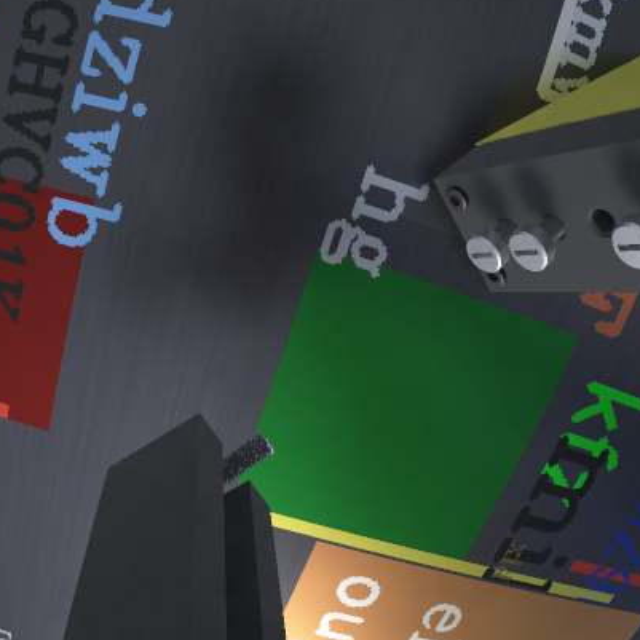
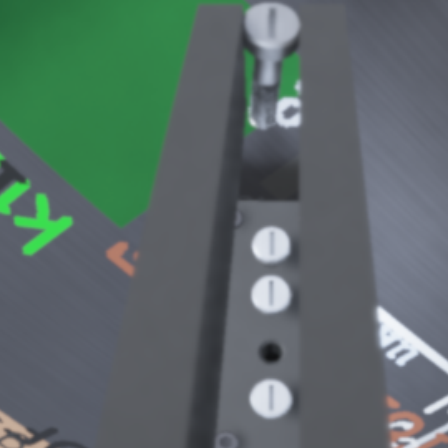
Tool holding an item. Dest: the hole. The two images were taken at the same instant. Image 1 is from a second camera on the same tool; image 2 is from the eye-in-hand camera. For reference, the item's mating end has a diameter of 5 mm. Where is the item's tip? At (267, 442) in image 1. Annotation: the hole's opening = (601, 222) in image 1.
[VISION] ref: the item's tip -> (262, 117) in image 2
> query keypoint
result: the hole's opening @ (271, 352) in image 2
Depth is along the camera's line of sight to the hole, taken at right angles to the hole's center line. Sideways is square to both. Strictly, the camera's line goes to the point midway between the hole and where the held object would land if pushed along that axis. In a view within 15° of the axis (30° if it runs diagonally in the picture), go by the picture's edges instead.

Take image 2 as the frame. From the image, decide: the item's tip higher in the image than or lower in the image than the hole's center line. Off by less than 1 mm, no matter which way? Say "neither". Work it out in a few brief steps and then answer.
Leading end at (262, 117), hole at (271, 352)
Gap along the axis ≈ 72.5 mm
Pushed straight in, it lands at (269, 242)
Its miss has a component of 109.4 px toward the top of the picture
Scale that way ≈ 3.66 px/mm
Offset = 109.4 / 3.66 = 29.9 mm
=> higher

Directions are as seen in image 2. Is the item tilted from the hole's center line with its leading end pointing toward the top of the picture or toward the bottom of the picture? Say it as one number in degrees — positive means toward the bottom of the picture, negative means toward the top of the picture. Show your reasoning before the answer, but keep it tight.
Leading end at (262, 117)
20 mm back along its center line: (269, 47)
If it were straight, that would be at (260, 60)
The difference has a component of 13.1 px toward the top of the picture
At about 5.24 px/mm, that's 13.1 / 5.24 = 2.5 mm
Its tail end leans asin(2.5 / 20) = 7° that way, so its leading end points toward the bottom of the picture
=> 7
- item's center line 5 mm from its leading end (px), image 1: (244, 457)
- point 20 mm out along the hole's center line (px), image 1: (550, 277)
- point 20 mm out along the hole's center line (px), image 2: (270, 337)
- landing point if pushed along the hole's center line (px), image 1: (499, 235)
